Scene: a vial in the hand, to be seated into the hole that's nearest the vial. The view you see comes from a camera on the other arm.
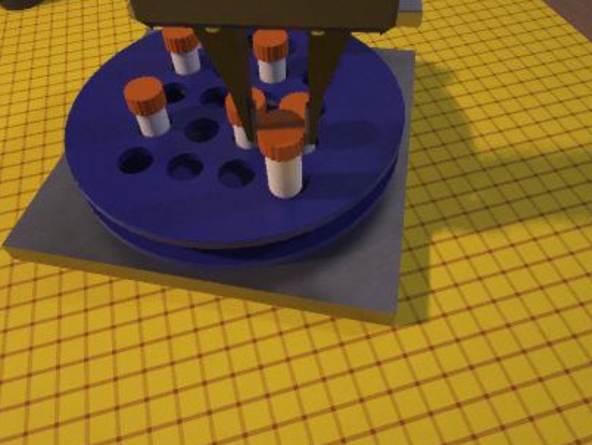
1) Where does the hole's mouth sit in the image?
[289, 180]
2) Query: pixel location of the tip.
[285, 184]
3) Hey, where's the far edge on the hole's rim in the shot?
[288, 166]
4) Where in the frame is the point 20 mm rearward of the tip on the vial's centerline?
[283, 163]
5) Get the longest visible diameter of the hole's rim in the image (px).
39
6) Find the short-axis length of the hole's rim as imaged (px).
30
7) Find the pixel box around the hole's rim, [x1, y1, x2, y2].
[270, 166, 309, 196]
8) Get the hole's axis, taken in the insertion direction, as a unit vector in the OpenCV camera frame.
[0.05, 0.63, 0.78]
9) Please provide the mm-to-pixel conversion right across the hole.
1.9
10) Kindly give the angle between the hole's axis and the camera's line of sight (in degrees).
41
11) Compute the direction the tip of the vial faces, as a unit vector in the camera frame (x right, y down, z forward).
[0.05, 0.50, 0.87]
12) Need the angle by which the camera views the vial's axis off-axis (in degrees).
31
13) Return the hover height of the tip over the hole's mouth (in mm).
3
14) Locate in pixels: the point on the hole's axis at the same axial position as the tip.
[289, 176]
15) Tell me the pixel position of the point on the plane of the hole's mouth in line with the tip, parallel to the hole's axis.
[285, 188]
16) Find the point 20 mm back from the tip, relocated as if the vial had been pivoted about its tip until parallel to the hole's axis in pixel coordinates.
[283, 158]
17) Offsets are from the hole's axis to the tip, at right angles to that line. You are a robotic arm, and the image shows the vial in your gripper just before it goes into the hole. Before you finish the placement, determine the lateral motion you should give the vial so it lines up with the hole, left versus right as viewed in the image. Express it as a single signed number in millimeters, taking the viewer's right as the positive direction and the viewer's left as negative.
+2 mm
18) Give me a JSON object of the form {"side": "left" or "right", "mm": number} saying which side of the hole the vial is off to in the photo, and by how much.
{"side": "left", "mm": 2}
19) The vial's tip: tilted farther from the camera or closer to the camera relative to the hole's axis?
farther
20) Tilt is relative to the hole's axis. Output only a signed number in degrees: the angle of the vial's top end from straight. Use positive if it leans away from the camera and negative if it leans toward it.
-9
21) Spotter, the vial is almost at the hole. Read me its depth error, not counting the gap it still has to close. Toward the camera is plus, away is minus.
+5 mm
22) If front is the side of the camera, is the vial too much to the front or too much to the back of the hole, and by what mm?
Too much to the front, 5 mm.
